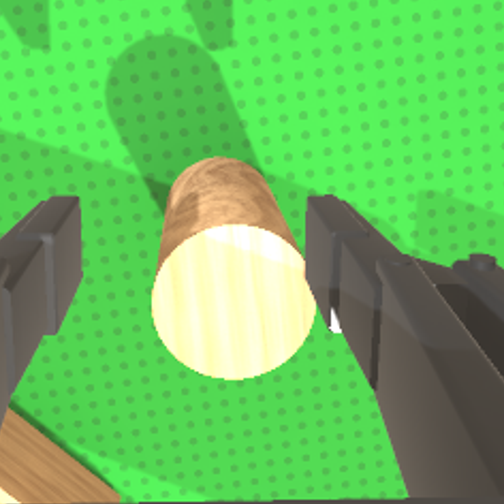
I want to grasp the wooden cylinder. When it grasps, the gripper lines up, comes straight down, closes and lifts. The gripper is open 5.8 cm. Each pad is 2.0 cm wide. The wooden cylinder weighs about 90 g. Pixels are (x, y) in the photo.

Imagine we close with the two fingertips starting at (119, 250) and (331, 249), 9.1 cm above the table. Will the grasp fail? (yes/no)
yes
